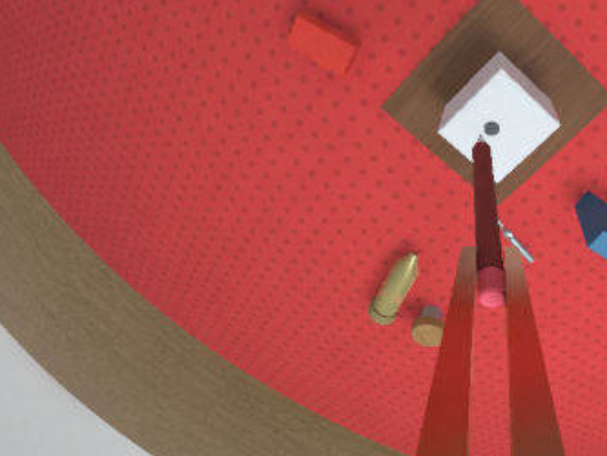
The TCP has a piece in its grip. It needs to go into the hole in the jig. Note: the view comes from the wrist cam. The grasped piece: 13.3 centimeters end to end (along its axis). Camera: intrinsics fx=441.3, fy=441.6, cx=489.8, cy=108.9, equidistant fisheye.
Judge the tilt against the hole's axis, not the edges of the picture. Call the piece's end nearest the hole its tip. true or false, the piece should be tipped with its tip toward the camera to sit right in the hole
false
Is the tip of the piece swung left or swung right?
It's swung left.
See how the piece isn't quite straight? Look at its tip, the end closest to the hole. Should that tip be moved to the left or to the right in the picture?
Right
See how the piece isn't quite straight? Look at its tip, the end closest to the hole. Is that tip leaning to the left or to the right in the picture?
Left
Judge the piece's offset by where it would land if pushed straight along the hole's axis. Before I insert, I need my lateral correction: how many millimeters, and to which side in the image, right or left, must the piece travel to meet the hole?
7.2 mm, right
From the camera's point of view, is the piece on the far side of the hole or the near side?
The near side
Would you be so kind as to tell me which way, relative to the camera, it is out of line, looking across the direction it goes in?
Toward the camera
